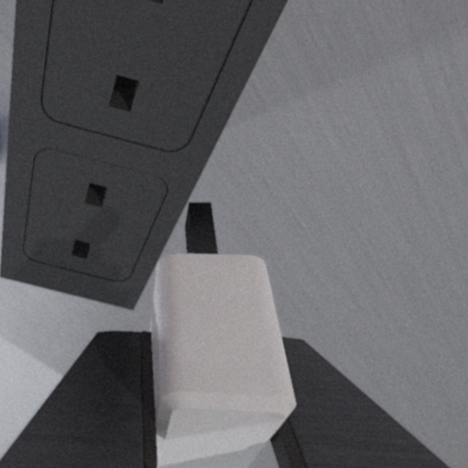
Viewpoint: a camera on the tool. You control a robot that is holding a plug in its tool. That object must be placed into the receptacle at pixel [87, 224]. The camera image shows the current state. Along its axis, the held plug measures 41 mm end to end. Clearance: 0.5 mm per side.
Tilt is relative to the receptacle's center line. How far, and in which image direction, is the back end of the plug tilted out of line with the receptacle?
5° to the right
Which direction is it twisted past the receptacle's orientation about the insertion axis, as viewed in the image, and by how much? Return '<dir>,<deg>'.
counterclockwise,14
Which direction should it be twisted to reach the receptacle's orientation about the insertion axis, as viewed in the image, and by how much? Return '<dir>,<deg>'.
clockwise,14
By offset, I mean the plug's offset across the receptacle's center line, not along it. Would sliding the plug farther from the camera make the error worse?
No
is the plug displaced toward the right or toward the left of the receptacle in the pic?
toward the right
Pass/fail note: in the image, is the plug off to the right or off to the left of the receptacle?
Off to the right
